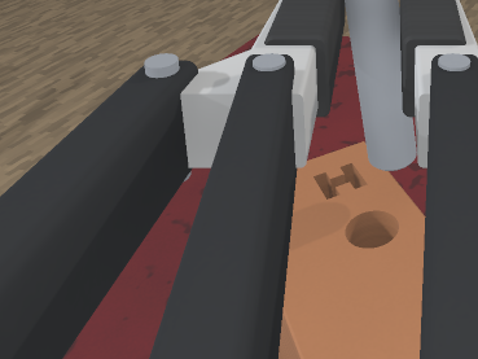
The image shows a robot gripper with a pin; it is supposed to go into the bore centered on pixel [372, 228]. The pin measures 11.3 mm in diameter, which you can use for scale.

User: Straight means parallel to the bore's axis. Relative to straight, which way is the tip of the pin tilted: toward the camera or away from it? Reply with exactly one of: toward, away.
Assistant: away

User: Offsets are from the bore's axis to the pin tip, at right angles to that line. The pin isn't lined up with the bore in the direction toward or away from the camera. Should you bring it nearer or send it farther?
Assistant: Nearer

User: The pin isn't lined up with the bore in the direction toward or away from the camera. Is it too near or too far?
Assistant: Too far

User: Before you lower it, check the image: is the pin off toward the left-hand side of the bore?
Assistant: No

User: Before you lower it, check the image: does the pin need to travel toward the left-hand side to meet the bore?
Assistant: Yes

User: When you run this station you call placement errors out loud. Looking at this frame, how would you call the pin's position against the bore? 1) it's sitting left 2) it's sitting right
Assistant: 2
